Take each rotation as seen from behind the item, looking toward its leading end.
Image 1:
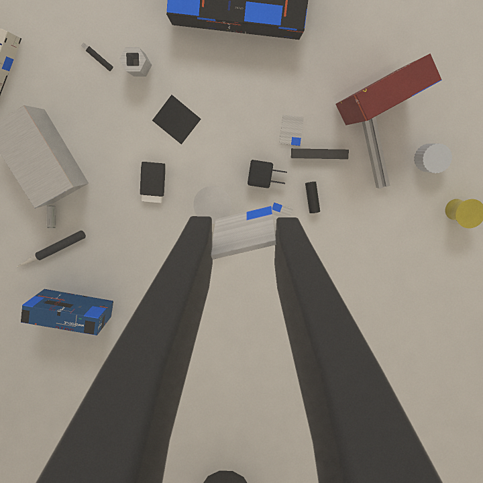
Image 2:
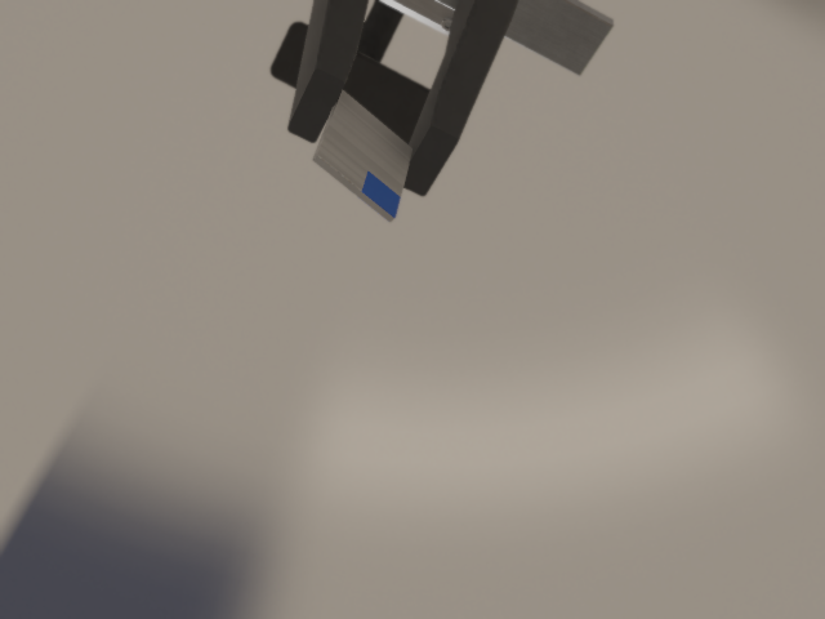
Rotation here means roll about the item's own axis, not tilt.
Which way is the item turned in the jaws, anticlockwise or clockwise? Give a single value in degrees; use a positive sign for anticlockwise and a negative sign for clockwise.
16

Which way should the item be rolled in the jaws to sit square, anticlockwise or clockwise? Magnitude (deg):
16° clockwise
